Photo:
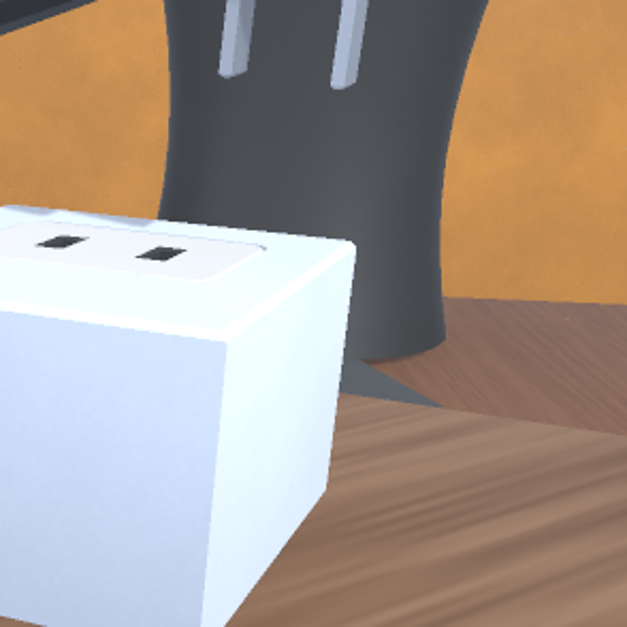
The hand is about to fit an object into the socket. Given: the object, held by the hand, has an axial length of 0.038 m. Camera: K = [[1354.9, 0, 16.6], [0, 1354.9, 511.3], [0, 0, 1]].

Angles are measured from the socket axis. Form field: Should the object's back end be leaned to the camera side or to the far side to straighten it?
The back end should be leaned 3° to the far side.

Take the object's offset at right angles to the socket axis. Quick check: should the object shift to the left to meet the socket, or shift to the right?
It should shift to the left.

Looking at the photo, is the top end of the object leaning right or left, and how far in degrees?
Right, 2°
